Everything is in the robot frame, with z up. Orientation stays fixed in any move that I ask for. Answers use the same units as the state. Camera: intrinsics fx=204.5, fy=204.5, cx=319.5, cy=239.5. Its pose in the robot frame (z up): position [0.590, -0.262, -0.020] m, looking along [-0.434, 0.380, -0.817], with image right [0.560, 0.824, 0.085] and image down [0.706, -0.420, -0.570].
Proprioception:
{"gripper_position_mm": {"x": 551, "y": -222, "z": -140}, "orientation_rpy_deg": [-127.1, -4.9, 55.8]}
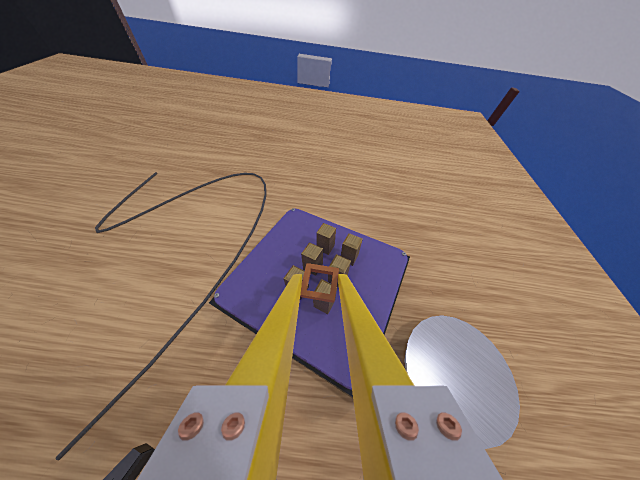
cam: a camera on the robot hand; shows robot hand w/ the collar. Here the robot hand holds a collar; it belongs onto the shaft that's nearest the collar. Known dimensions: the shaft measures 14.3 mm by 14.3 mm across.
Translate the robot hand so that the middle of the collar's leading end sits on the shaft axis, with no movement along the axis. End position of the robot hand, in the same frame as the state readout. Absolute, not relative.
{"x": 546, "y": -214, "z": -140}
